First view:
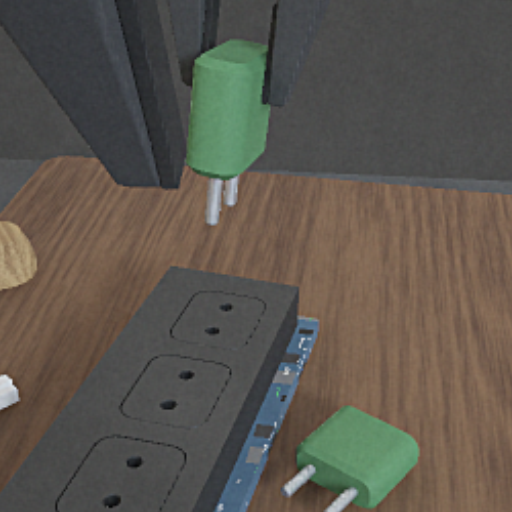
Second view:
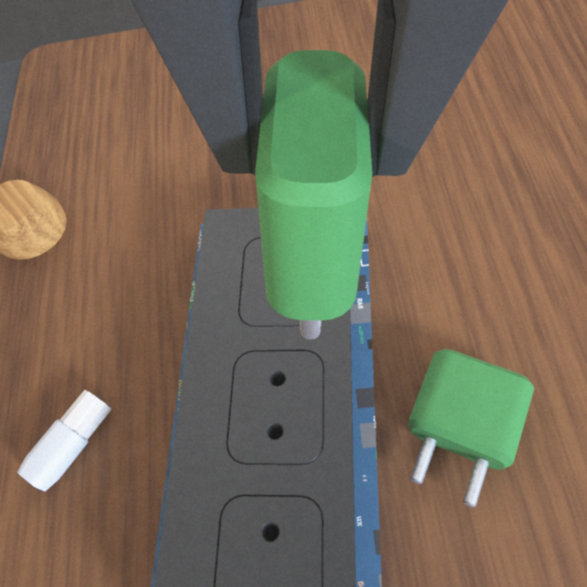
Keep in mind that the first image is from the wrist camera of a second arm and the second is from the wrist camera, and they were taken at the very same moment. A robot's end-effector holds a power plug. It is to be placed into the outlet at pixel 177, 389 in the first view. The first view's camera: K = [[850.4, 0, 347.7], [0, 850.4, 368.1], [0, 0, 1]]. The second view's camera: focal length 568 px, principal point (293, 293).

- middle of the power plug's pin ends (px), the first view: (220, 213)
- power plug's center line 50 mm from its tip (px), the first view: (238, 52)
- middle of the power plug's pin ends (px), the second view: (310, 297)
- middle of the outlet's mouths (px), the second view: (276, 404)
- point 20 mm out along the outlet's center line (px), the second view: (268, 384)
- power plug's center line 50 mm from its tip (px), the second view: (314, 111)
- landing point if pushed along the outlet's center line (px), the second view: (328, 404)
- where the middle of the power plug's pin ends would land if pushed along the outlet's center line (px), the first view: (223, 397)
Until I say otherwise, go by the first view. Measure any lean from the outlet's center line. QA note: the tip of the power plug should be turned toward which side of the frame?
Right
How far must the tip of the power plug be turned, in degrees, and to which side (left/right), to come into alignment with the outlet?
7 degrees, right
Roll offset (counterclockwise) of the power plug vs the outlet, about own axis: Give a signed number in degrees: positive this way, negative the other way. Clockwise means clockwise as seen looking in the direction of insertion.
0
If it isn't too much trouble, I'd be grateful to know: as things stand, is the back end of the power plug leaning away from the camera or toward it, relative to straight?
Away
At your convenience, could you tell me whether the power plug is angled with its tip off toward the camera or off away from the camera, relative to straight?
Toward
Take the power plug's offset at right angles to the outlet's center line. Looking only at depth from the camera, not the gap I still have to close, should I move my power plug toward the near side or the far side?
Toward the far side.
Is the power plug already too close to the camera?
Yes
